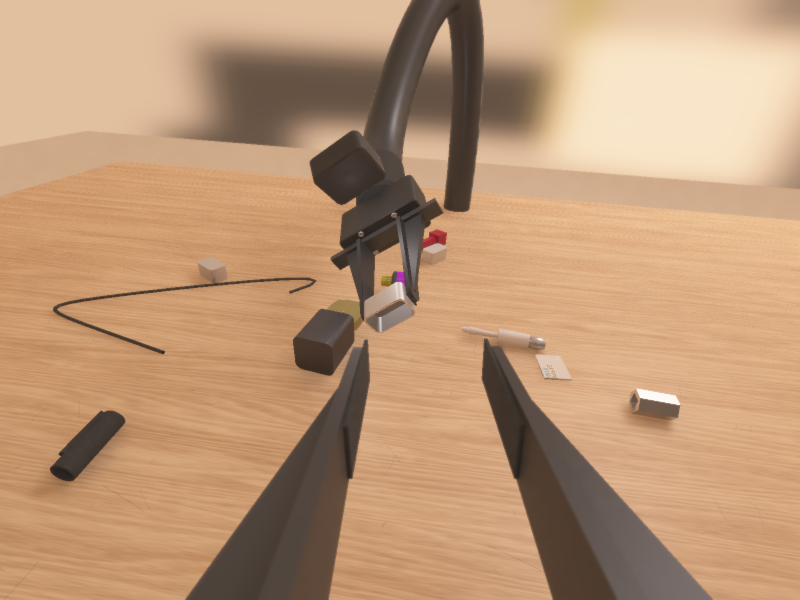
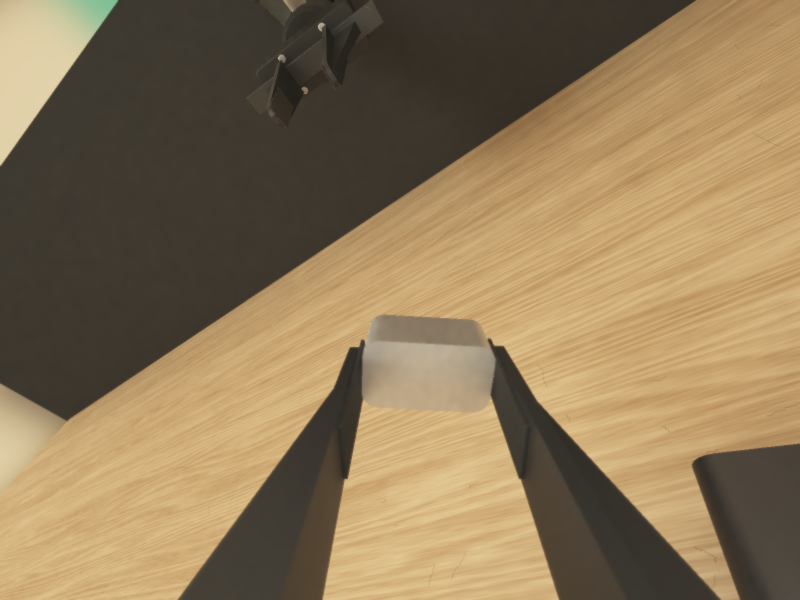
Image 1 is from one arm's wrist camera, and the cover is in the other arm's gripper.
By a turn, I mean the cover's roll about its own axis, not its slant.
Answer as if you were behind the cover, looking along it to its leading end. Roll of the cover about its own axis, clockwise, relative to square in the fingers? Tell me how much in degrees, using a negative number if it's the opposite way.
4
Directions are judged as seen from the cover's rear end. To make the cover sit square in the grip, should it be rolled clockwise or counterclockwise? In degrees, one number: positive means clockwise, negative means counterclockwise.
-4
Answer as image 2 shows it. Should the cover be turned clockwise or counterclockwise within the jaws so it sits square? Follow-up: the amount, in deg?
4 degrees counterclockwise
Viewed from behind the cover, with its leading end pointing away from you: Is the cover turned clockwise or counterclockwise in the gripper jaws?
Clockwise
